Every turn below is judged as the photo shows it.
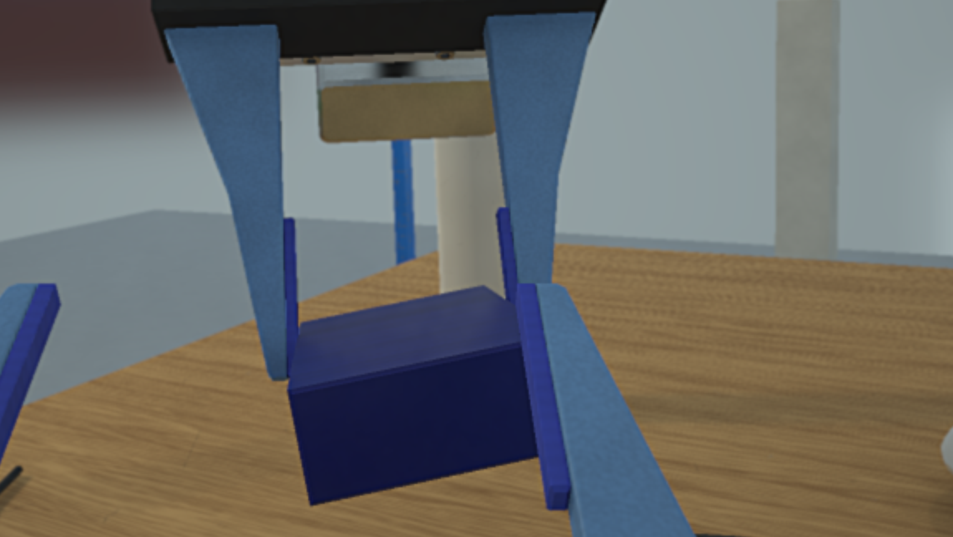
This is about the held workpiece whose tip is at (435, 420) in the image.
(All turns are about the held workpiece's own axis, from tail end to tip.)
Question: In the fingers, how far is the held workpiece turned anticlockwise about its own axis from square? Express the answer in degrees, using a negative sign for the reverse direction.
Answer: 8
